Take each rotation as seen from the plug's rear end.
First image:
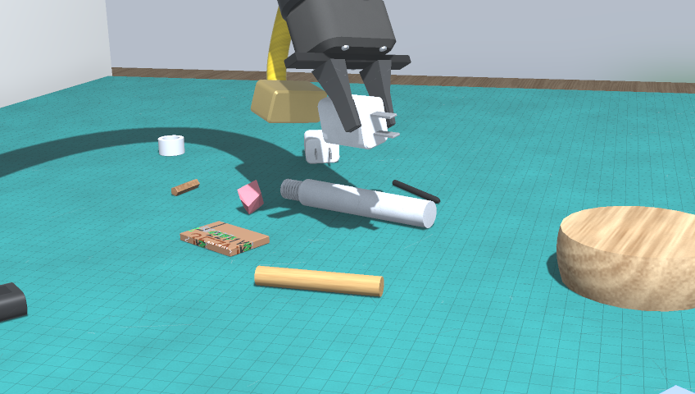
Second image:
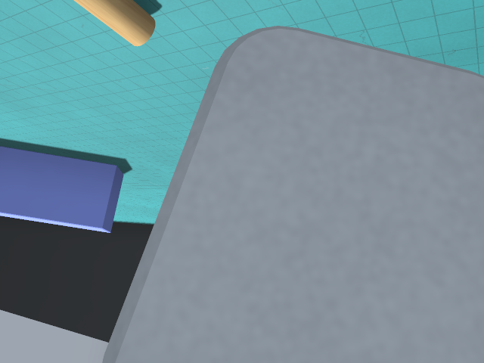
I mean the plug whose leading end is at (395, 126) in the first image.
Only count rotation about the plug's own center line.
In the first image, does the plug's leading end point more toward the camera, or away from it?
toward
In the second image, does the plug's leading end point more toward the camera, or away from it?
away
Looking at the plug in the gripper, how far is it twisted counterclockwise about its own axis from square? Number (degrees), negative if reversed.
-16
